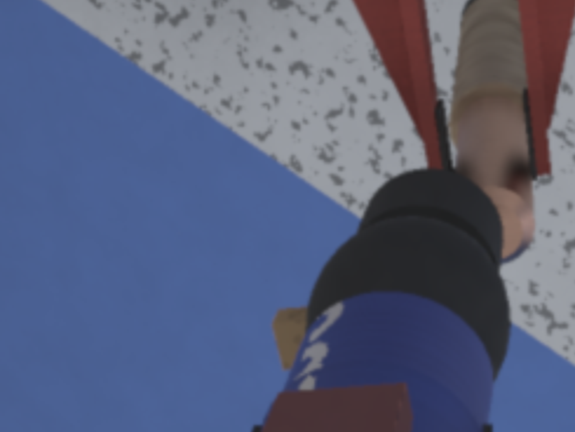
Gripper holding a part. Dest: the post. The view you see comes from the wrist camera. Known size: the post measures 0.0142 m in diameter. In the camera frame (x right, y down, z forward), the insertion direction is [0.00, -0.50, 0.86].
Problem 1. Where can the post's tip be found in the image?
[491, 232]
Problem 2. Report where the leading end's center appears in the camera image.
[432, 234]
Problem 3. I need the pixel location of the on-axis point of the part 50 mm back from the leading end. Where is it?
[386, 412]
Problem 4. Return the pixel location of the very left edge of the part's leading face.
[362, 227]
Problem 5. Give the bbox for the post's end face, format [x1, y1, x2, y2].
[460, 203, 522, 260]
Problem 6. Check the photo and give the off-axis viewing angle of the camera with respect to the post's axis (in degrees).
24 degrees
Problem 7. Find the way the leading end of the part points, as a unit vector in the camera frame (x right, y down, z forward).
[0.06, -0.50, 0.86]
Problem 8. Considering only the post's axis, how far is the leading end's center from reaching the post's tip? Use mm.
12.0 mm
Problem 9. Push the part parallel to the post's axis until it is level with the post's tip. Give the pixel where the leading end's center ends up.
[436, 203]
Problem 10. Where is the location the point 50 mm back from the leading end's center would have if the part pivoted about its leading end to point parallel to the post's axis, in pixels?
[410, 412]
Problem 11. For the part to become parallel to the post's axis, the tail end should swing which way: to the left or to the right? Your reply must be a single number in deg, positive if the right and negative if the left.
3
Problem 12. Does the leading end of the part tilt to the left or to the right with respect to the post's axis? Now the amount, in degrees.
right, 3 degrees
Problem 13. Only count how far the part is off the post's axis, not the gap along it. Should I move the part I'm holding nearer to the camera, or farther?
I should move it farther.
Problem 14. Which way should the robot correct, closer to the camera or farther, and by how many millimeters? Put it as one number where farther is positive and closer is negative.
+4.3 mm
